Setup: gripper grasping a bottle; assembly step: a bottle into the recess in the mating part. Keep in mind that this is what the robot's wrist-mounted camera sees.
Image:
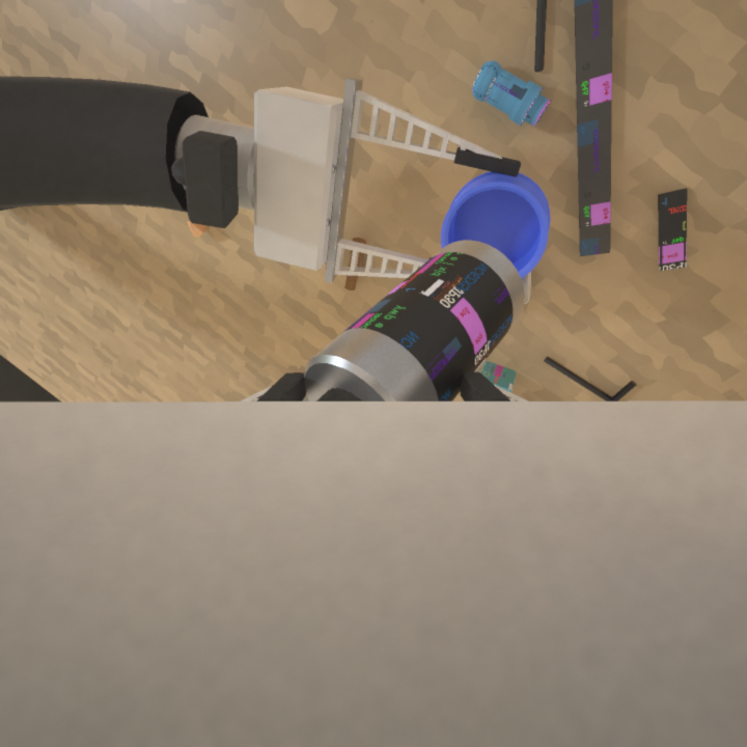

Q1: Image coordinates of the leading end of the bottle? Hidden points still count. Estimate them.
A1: (475, 288)

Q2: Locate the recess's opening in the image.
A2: (492, 238)

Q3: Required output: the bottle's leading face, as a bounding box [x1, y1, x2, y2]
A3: [434, 242, 522, 328]

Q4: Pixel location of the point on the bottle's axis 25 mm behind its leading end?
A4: (450, 314)

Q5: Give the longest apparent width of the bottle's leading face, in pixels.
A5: 95

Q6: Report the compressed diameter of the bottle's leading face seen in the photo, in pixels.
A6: 77

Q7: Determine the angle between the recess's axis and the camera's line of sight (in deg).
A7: 16

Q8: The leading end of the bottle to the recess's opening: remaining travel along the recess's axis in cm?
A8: 7.8 cm

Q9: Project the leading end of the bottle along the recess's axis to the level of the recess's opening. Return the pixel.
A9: (490, 242)

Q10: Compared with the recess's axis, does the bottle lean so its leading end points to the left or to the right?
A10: Right

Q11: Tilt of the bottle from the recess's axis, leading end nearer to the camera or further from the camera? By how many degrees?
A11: 14° nearer

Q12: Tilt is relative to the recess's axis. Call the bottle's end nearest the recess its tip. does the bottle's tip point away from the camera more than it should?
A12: no

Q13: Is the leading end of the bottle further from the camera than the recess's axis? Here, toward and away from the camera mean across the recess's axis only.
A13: Yes

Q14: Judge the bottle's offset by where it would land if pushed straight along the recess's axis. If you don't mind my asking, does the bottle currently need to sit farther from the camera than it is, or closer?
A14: closer
